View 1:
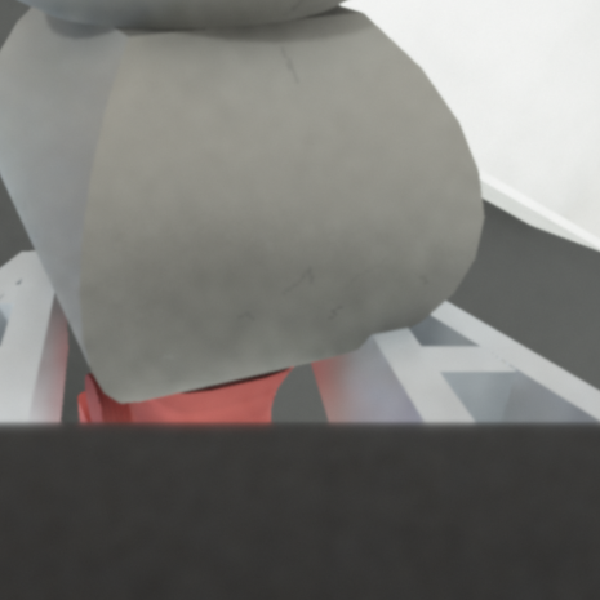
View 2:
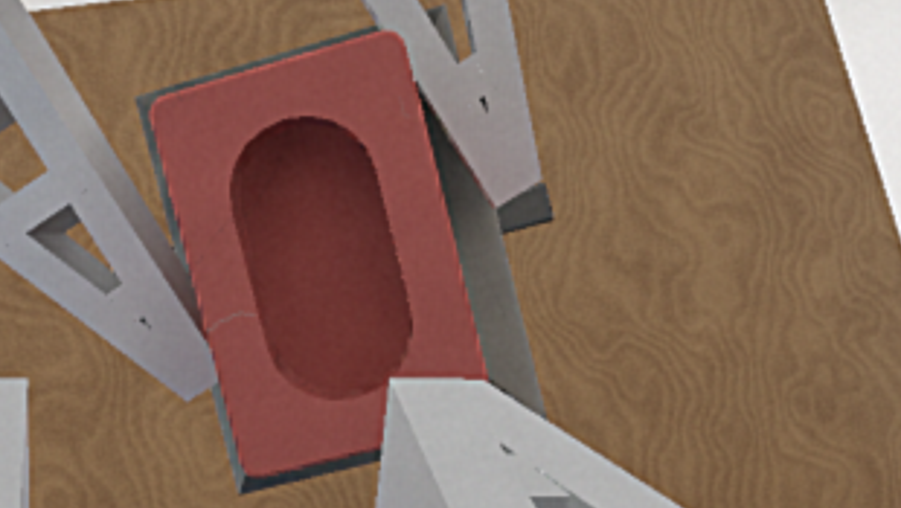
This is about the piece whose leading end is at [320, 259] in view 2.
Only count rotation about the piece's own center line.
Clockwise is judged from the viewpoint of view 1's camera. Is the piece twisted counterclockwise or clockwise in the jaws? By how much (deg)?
counterclockwise, 18 deg
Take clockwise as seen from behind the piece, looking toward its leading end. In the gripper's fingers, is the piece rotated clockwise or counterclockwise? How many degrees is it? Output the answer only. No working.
counterclockwise, 18 deg
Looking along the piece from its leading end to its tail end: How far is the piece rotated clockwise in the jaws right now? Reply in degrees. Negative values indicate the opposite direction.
18
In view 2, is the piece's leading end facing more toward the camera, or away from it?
toward
